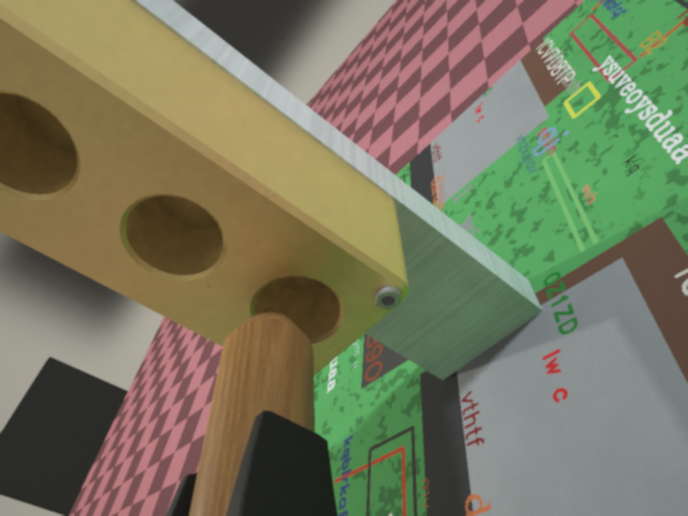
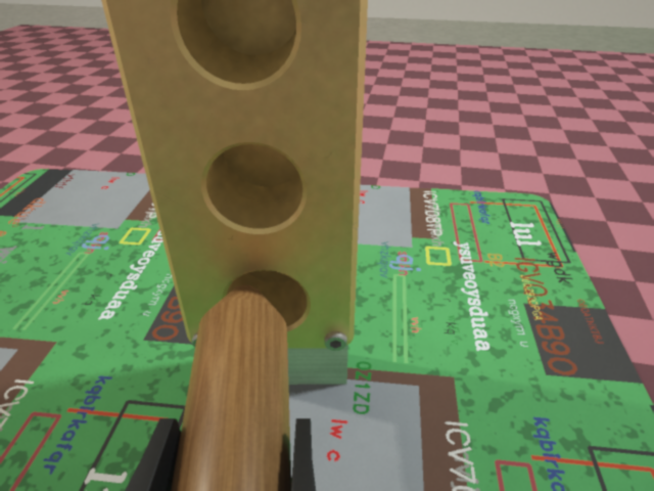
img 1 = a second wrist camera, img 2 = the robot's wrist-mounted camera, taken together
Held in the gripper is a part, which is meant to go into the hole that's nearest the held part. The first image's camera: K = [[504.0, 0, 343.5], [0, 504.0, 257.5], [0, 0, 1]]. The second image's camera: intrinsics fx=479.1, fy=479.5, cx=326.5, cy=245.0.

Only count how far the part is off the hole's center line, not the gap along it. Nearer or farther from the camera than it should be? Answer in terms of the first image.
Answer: farther

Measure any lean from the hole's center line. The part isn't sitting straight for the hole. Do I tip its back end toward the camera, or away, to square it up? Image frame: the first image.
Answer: Away

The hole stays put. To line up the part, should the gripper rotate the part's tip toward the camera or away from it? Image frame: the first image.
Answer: Rotate the tip 4° toward the camera.

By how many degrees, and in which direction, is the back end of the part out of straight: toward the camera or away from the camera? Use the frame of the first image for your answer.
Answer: 4°, toward the camera

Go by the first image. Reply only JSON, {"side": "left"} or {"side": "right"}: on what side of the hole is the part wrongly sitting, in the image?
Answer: {"side": "left"}

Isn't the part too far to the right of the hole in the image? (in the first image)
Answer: No

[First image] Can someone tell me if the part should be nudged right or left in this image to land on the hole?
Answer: It should be nudged right.

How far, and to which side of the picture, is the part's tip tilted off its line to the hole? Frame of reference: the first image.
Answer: 3° to the left

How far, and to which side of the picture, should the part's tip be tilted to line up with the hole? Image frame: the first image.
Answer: 3° to the right
